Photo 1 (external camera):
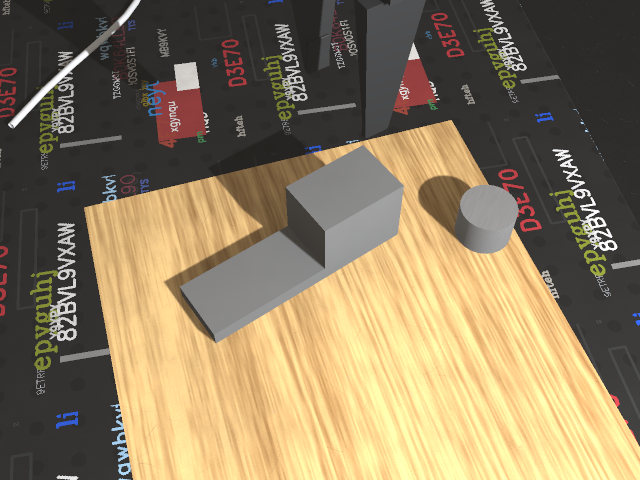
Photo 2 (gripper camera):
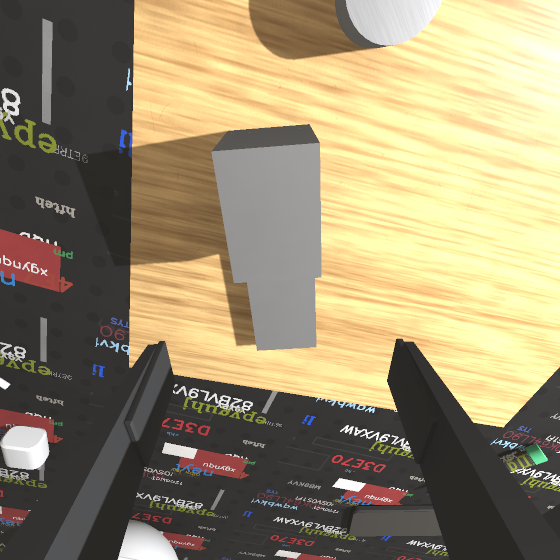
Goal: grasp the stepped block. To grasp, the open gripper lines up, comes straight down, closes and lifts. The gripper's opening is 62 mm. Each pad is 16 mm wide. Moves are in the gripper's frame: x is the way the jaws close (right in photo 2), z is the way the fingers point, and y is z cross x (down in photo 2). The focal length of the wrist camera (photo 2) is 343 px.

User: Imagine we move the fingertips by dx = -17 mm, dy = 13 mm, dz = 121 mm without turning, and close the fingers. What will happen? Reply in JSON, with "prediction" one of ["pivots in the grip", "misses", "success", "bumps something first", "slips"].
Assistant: {"prediction": "bumps something first"}

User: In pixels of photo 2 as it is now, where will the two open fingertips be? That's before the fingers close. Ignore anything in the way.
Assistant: (199, 232) and (302, 230)

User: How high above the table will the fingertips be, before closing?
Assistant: 31 mm

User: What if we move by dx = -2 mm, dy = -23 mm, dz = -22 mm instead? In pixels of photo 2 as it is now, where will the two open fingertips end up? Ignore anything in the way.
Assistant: (109, 361) and (433, 357)

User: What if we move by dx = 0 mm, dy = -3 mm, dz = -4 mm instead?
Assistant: (164, 364) and (397, 362)

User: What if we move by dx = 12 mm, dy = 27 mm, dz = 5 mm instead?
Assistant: (223, 411) and (408, 409)
